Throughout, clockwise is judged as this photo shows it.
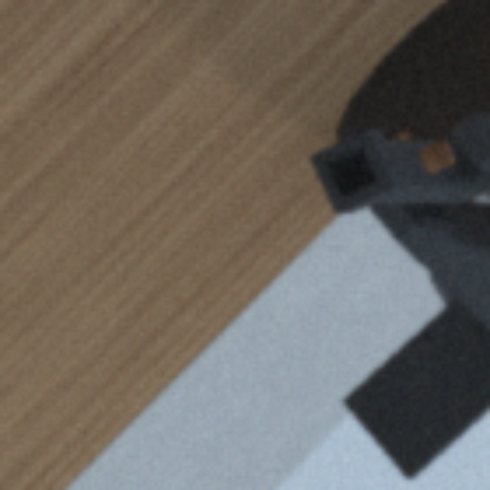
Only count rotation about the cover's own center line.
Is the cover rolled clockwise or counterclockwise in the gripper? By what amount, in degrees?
16.9 deg clockwise
